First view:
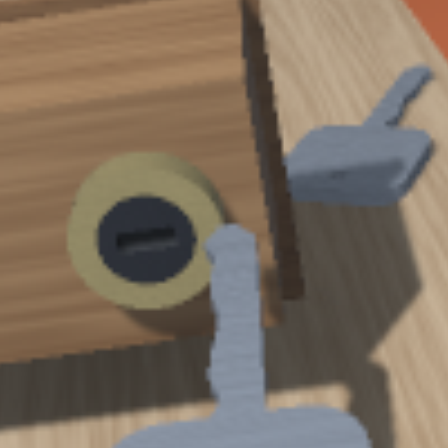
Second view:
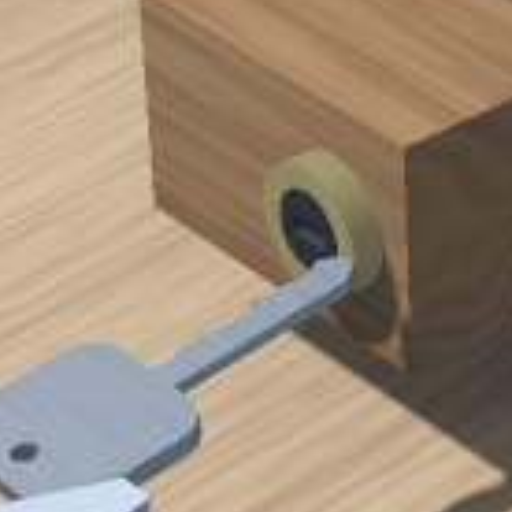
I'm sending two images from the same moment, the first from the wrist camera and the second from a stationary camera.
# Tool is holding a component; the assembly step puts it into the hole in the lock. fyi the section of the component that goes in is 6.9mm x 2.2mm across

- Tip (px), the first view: [228, 232]
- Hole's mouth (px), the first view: [146, 240]
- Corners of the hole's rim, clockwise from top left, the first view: [115, 234], [173, 226], [177, 245], [119, 254]
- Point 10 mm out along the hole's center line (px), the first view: [141, 281]
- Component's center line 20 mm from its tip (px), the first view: [231, 339]
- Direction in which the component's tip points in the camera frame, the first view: [-0.01, -0.44, 0.90]
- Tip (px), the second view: [349, 265]
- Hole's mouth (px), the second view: [308, 231]
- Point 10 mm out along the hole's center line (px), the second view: [251, 258]
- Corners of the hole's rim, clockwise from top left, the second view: [291, 212], [325, 233], [325, 251], [291, 230]
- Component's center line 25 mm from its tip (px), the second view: [206, 352]
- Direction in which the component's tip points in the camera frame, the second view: [0.78, -0.51, 0.37]
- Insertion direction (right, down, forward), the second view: [0.79, -0.41, 0.46]
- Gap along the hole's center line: 1.3 mm
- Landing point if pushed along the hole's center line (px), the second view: [357, 262]
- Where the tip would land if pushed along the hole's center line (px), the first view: [228, 227]
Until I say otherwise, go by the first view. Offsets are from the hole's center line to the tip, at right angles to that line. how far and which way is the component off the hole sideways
10.5 mm right
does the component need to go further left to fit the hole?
yes
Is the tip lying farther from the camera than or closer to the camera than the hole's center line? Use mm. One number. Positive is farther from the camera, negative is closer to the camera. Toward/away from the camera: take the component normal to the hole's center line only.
-2.4
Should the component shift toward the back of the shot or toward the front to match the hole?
Toward the back
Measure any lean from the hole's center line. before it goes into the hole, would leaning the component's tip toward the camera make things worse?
yes
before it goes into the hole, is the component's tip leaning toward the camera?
yes
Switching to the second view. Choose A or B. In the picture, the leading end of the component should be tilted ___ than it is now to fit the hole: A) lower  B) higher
A
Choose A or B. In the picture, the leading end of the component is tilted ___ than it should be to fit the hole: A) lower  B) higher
B
